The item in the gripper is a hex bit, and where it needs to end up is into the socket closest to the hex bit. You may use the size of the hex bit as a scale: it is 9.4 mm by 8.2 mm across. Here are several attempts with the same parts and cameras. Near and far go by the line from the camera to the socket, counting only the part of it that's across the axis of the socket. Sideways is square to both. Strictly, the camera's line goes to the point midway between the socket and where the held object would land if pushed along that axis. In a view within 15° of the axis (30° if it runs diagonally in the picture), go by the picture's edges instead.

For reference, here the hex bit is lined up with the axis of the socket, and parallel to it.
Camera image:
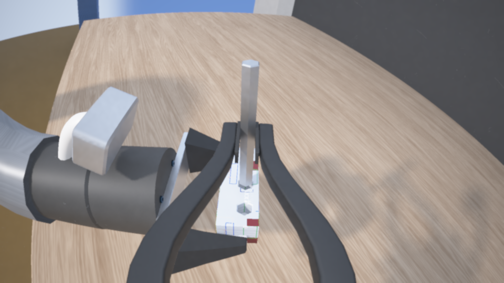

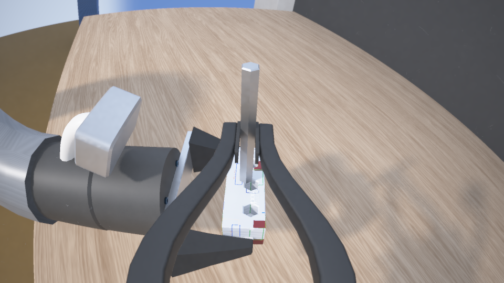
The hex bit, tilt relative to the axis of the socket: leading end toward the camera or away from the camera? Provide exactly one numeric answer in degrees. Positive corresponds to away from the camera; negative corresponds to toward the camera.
3
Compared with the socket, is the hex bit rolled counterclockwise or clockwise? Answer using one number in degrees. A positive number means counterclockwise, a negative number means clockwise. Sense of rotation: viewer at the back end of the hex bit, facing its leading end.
2
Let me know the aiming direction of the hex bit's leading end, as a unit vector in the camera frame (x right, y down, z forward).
[-0.04, 0.73, 0.68]
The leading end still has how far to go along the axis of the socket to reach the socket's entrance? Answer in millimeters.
0 mm

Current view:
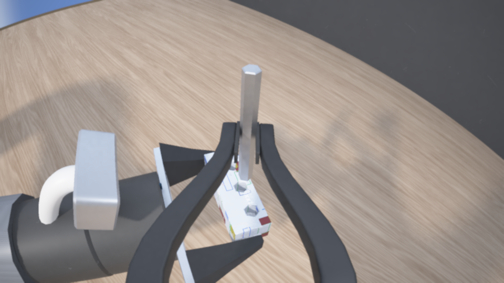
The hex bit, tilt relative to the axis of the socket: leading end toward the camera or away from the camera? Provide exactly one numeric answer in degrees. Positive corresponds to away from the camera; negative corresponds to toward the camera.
1
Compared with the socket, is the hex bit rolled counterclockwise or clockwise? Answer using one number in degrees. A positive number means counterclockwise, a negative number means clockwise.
-2
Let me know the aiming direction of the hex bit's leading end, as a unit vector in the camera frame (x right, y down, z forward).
[-0.05, 0.70, 0.72]
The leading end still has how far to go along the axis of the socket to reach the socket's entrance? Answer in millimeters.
11 mm

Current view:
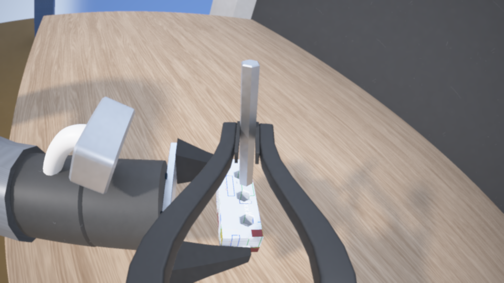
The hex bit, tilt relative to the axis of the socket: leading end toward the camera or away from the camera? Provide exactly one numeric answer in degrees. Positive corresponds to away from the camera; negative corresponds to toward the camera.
2
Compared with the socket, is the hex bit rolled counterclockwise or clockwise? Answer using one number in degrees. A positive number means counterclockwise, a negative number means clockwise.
0
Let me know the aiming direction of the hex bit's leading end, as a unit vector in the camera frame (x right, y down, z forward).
[-0.04, 0.78, 0.62]
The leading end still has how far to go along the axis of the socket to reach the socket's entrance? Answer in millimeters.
12 mm

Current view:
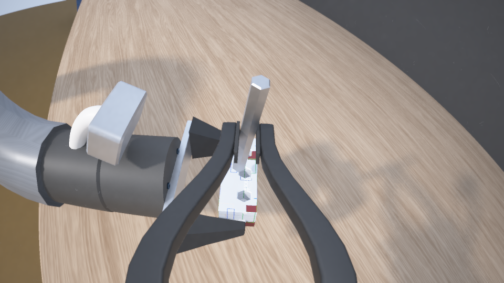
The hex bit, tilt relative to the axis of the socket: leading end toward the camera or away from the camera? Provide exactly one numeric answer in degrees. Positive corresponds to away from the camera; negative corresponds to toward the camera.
13
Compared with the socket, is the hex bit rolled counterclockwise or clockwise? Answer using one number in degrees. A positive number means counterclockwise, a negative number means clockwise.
0
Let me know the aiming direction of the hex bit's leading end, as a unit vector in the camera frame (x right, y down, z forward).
[-0.16, 0.54, 0.83]
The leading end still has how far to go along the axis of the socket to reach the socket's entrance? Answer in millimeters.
11 mm

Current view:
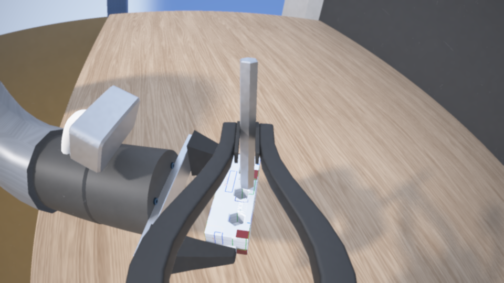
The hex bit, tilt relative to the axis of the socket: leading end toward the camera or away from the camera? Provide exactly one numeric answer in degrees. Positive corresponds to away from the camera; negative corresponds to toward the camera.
-5
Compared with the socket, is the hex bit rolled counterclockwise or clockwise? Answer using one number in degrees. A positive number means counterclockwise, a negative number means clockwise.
15
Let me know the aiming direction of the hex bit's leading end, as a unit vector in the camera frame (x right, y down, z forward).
[-0.02, 0.83, 0.55]
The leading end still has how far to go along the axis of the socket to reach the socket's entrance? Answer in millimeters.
3 mm

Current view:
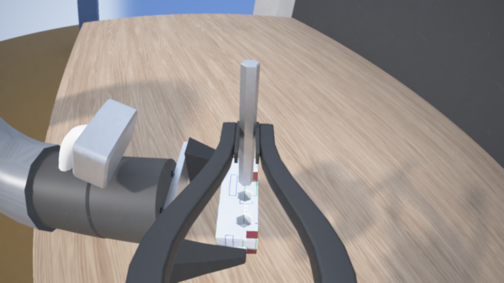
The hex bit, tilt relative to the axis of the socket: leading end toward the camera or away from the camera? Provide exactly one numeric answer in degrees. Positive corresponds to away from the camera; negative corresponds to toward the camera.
0
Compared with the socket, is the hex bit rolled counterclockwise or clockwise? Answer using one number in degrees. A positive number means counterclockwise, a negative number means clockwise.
-20
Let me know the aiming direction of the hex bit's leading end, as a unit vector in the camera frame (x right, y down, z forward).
[-0.04, 0.78, 0.62]
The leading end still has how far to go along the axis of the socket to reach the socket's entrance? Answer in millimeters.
9 mm

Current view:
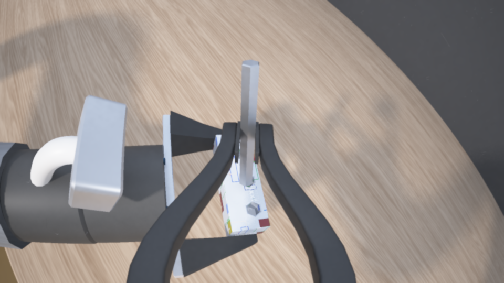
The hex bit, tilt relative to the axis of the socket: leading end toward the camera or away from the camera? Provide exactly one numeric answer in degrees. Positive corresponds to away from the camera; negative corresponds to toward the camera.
-11
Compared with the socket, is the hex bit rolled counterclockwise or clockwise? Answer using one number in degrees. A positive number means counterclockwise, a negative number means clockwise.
-15
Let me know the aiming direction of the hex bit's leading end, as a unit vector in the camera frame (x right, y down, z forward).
[-0.04, 0.78, 0.62]
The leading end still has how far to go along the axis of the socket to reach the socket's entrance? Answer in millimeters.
2 mm
